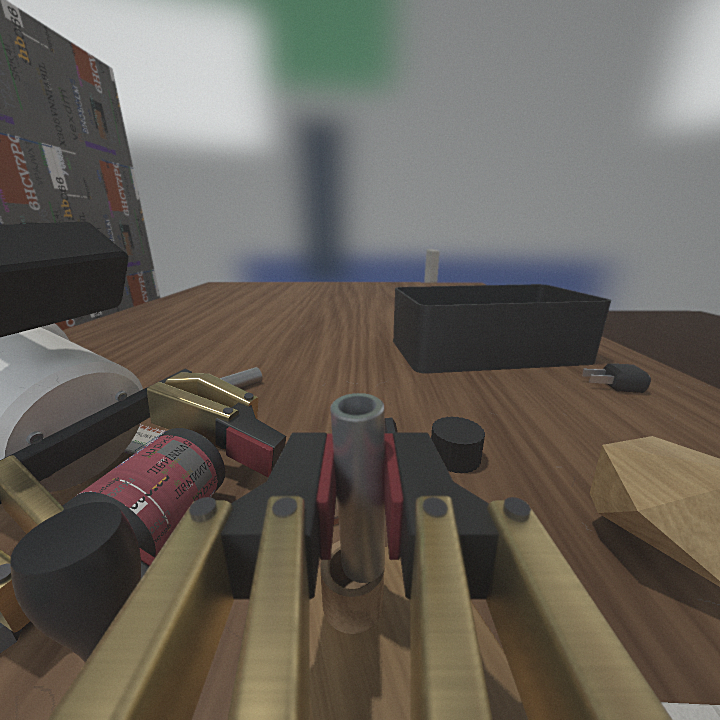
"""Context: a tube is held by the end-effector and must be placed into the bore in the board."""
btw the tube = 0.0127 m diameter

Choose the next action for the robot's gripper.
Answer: Shift the tube 3.2 mm left. Then slide it straight in.

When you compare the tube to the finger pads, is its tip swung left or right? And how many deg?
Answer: right, 2 deg
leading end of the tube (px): (363, 561)
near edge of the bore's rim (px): (352, 587)
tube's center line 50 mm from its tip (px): (357, 415)
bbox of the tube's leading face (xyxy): [341, 542, 384, 583]
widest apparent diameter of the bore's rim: 47 px
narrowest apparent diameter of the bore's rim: 42 px
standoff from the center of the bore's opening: 1.5 mm
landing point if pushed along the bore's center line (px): (363, 565)
